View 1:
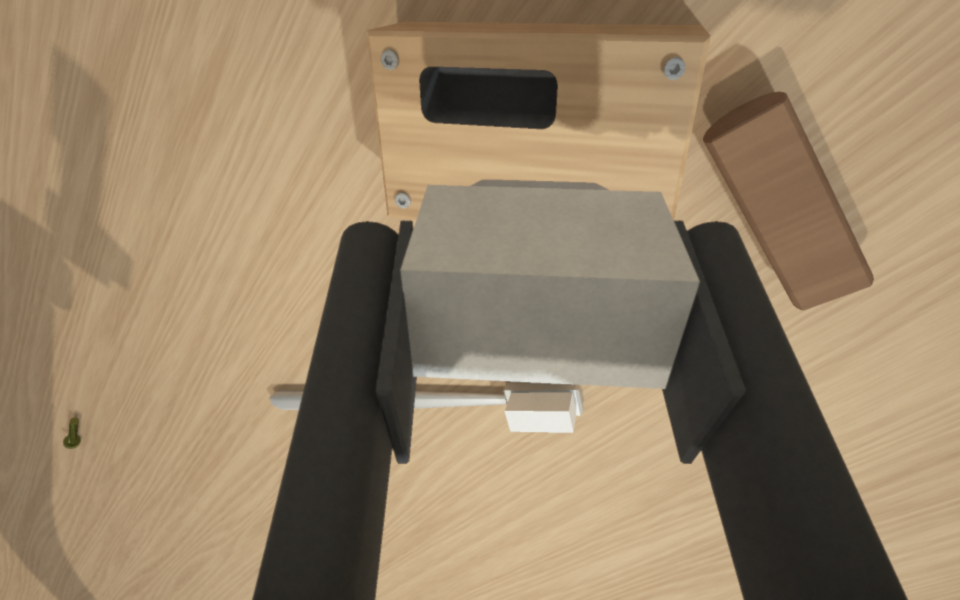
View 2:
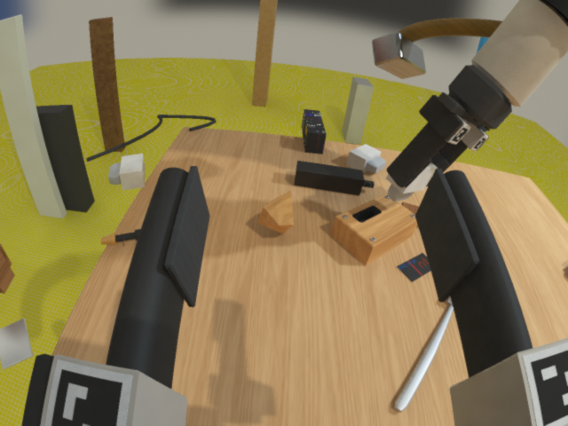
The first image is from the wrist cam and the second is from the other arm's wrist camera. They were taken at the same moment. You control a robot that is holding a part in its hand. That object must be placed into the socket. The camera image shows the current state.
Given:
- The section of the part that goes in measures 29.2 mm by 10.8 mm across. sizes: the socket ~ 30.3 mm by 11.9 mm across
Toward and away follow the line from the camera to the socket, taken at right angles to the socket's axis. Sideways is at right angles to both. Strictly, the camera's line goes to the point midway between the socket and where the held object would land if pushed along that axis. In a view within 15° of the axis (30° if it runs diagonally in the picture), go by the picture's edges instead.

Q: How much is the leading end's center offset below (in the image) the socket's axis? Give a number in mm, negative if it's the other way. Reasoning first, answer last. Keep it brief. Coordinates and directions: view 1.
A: Leading end at (537, 202), socket at (486, 98)
Gap along the axis ≈ 21.6 mm
Pushed straight in, it lands at (554, 166)
Its miss has a component of 63.4 px toward the bottom of the picture
Scale that way ≈ 4.66 px/mm
Offset = 63.4 / 4.66 = 13.6 mm
Answer: 13.6

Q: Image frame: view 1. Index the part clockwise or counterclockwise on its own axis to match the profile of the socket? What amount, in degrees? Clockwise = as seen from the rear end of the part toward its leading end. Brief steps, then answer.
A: Across its leading end, its midline runs from (474, 200) to (600, 204)
Matched to the socket, that would run from (474, 201) to (601, 202)
So it's rolled about 2° clockwise
Answer: 2° counterclockwise

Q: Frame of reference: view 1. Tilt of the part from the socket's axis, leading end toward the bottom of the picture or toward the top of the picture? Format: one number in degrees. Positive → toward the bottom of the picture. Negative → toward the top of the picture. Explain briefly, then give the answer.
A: Leading end at (537, 202)
30 mm back along its center line: (541, 302)
If it were straight, that would be at (499, 279)
The difference has a component of 20.0 px toward the bottom of the picture
At about 5.98 px/mm, that's 20.0 / 5.98 = 3.3 mm
Its rear end leans asin(3.3 / 30) = 6° that way, so its leading end points toward the top of the picture
Answer: -6

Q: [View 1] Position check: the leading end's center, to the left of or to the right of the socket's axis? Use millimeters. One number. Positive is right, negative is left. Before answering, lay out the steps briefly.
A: Leading end at (537, 202), socket at (486, 98)
Gap along the axis ≈ 21.6 mm
Pushed straight in, it lands at (554, 166)
Its miss has a component of 71.0 px right
Scale that way ≈ 4.52 px/mm
Offset = 71.0 / 4.52 = 15.7 mm
Answer: 15.7

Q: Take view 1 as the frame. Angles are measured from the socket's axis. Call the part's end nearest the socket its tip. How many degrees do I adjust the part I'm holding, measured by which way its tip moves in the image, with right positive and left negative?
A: 11°

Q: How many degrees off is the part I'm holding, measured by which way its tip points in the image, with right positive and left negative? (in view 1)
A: -11°

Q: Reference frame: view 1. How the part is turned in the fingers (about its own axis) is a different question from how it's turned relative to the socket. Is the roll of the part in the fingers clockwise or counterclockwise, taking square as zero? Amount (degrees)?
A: 0°

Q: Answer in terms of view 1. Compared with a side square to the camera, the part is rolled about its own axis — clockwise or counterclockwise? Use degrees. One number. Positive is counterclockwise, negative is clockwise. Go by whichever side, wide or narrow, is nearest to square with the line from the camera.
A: -6
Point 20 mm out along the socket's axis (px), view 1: (458, 120)
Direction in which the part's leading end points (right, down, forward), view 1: [0.07, -0.62, 0.78]
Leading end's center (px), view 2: (397, 197)
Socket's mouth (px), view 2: (367, 213)
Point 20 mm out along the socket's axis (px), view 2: (373, 194)
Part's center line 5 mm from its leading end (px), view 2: (400, 192)
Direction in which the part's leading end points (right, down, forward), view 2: [-0.33, 0.75, 0.57]
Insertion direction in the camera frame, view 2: [-0.10, 0.77, 0.62]
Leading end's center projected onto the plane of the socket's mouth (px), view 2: (389, 217)
